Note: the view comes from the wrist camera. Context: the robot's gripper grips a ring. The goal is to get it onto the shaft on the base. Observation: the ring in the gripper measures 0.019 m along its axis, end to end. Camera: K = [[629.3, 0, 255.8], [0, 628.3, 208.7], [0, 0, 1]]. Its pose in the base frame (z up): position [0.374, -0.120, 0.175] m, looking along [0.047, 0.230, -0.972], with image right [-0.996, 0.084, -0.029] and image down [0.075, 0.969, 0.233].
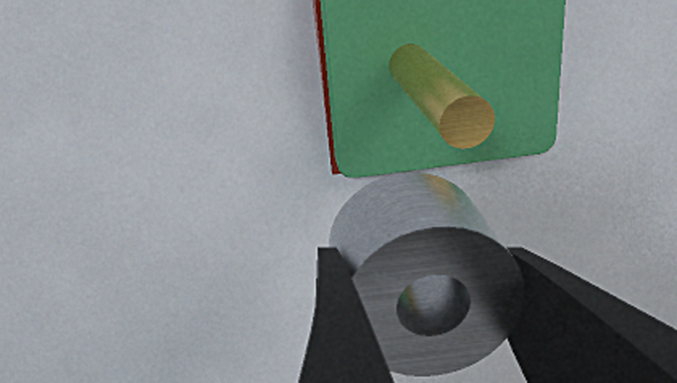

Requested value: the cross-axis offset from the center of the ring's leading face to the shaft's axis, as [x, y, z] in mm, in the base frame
[-14.0, -15.4, 3.2]
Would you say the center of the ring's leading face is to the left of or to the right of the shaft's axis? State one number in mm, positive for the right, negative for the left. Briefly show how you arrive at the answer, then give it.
Leading end at (404, 241), shaft at (467, 122)
Gap along the axis ≈ 13.7 mm
Pushed straight on, it lands at (388, 207)
Its miss has a component of 67.6 px to the left
Scale that way ≈ 5.36 px/mm
Offset = 67.6 / 5.36 = 12.6 mm
=> -12.6
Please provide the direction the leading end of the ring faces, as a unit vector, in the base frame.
[0.02, -0.22, -0.98]
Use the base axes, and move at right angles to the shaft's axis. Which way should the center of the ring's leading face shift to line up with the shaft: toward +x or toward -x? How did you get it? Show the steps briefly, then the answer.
Move to the right ≈ 12.6 mm, along [-1.00, 0.08, -0.03]
Move toward the bottom of the picture ≈ -16.9 mm, along [0.09, 0.97, -0.21]
x: 12.6 × -1.0 + -16.9 × 0.09 = -14.1 mm
=> -x
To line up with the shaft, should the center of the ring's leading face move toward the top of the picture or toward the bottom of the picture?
up
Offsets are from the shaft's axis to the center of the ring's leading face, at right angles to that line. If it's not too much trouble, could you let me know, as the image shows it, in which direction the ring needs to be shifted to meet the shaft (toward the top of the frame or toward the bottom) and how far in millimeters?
Toward the top of the frame, 16.9 mm
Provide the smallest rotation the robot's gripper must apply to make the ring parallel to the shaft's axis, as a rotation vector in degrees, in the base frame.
[0, 0, 0]
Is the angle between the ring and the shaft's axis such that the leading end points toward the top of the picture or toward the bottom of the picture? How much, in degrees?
0 degrees
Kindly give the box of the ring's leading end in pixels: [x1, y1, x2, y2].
[328, 171, 479, 303]
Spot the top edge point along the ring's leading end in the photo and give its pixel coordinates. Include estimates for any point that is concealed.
(412, 171)
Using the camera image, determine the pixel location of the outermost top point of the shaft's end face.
(471, 95)
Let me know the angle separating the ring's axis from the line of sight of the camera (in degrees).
32 degrees
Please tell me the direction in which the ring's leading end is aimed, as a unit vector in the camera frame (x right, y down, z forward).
[-0.01, -0.44, 0.90]
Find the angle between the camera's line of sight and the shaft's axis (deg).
25 degrees
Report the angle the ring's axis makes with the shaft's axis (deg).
1 degree
